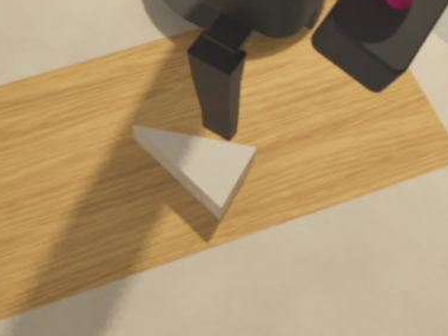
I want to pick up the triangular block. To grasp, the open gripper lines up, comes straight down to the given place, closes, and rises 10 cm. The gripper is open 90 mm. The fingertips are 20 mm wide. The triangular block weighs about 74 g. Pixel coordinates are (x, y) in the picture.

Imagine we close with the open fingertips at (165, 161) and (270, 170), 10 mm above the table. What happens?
A finger hits the triangular block on the way in.
